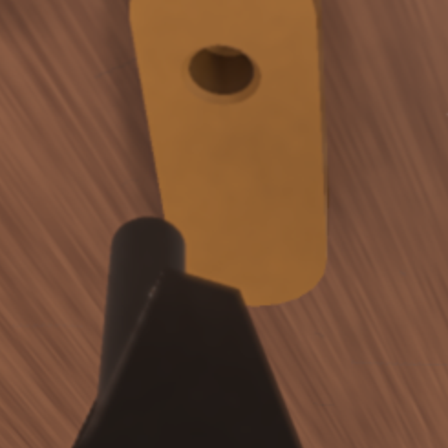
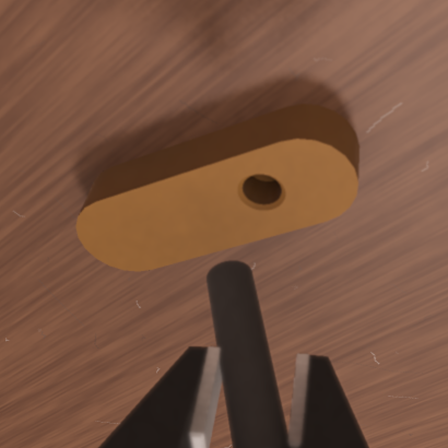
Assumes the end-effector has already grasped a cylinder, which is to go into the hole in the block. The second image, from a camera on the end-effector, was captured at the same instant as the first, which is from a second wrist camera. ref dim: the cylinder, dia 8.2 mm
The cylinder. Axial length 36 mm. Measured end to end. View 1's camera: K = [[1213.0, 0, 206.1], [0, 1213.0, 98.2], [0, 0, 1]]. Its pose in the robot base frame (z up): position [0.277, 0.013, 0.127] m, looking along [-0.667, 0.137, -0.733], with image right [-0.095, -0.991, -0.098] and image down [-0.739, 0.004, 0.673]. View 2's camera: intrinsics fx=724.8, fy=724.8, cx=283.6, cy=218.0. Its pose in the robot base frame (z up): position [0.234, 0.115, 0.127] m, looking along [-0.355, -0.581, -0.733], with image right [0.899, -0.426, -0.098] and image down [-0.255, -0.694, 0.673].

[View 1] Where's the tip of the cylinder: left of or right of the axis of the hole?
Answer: left
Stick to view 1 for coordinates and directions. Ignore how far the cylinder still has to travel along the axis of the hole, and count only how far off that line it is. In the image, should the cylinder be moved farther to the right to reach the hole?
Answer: Yes
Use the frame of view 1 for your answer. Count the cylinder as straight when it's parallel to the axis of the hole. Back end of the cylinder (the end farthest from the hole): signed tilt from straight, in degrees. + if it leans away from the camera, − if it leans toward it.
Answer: -16°
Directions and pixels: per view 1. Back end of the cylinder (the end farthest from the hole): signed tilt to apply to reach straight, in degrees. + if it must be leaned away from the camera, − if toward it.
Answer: 16°
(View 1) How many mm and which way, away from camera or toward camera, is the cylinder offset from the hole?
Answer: 1 mm away from the camera.
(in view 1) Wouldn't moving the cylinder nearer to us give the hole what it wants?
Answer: Yes
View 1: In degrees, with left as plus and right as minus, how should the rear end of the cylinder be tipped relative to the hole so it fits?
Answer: +5°
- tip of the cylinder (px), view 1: (148,248)
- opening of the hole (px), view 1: (220,75)
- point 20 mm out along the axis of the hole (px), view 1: (205,190)
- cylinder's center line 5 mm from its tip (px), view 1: (147,275)
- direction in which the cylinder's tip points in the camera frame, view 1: [-0.02, -0.46, 0.89]
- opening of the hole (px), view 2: (261,192)
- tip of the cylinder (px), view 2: (229,276)
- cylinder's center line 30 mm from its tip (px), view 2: (258,427)
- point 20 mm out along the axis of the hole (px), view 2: (248,260)
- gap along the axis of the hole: 29 mm
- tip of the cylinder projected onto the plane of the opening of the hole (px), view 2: (251,173)
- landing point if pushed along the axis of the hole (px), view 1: (178,73)
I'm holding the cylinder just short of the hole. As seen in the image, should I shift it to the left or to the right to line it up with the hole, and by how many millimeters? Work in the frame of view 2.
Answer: To the right, 3 mm
